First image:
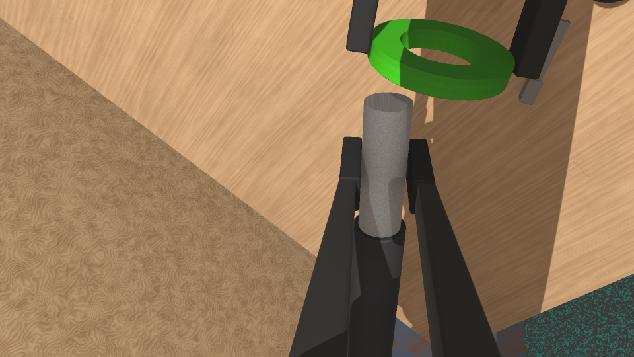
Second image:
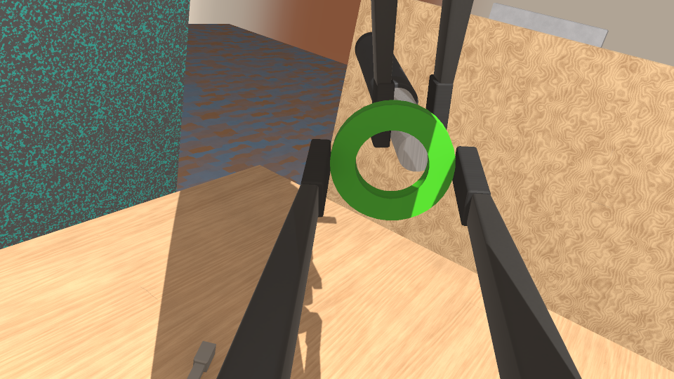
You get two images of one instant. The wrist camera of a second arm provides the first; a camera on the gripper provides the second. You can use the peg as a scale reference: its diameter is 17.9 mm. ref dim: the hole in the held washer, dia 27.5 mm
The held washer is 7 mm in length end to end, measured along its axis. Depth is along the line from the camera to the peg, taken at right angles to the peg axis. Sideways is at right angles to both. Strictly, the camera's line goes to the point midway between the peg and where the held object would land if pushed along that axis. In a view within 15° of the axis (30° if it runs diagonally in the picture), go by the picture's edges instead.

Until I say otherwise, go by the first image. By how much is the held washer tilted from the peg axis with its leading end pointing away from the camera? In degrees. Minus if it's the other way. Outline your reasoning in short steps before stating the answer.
If it were straight, the held washer would be seen about 71° from end-on
It's seen about 67° from end-on
Its tail end leans 71 - 67 = 4° towards the camera, so its leading end points away from the camera
So: 4
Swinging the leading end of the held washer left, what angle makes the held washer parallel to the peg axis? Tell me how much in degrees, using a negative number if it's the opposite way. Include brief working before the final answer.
Leading end at (436, 65)
10 mm back along its center line: (444, 36)
If it were straight, that would be at (440, 35)
The difference has a component of 4.7 px right
At about 3.21 px/mm, that's 4.7 / 3.21 = 1.5 mm
Its tail end leans asin(1.5 / 10) = 9° that way, so its leading end points left
So: -9
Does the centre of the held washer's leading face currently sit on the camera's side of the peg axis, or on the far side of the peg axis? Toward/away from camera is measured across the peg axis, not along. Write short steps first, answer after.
The first image: leading end at (436, 65), peg at (388, 101)
The second image: leading end at (391, 158), peg at (418, 153)
Let g be the gap along the axis, d the offset away from the first image's camera, and s the offset to the right in the first image
s ≈ 15.0 mm
In the first image it looks 12.6 mm out along the axis: 0.92 g + 0.39 d - 0.02 s = 12.6
In the second image it looks -10.4 mm across the axis (right is positive): -0.56 d - 0.83 s = -10.4
Solving: g = 15.6 mm, d = -3.7 mm
So: camera's side
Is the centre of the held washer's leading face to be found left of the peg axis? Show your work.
Leading end at (436, 65), peg at (388, 101)
Gap along the axis ≈ 15.6 mm
Pushed straight on, it lands at (430, 108)
Its miss has a component of 42.7 px right
Scale that way ≈ 2.85 px/mm
Offset = 42.7 / 2.85 = 15.0 mm
So: no
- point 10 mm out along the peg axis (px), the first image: (390, 75)
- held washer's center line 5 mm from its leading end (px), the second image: (391, 163)
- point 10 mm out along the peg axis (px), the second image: (423, 164)
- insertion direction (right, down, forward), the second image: [-0.06, -0.51, 0.86]
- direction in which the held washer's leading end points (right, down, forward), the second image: [0.08, -0.42, 0.90]
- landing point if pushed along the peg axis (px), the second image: (385, 141)
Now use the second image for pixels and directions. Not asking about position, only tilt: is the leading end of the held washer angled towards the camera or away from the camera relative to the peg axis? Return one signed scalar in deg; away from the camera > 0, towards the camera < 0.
8
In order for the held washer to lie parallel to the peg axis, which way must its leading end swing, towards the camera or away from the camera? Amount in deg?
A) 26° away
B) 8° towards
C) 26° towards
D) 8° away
B
